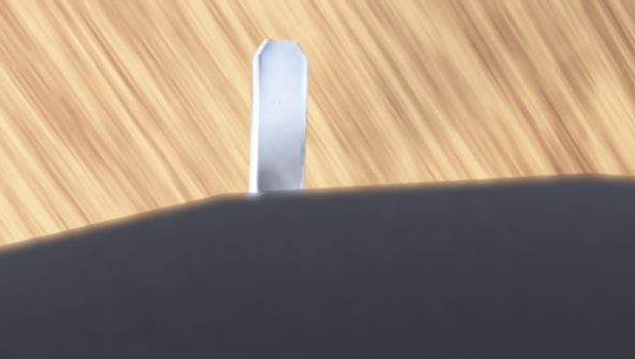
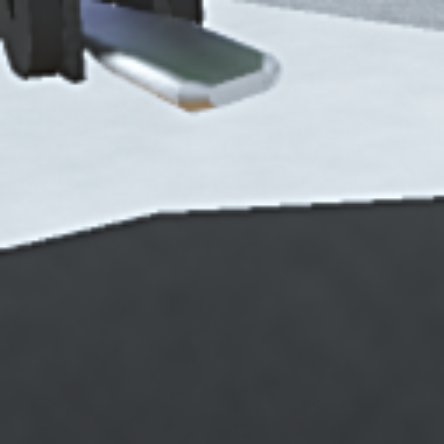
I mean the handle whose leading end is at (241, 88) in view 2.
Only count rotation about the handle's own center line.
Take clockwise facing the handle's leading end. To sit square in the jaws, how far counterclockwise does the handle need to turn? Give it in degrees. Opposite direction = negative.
-11
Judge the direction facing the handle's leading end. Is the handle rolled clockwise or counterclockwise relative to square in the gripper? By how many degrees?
counterclockwise, 11°
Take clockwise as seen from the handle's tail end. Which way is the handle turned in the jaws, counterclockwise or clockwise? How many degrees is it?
clockwise, 11°
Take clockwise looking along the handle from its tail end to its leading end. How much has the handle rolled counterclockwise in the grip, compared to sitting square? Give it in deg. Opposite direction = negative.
-11
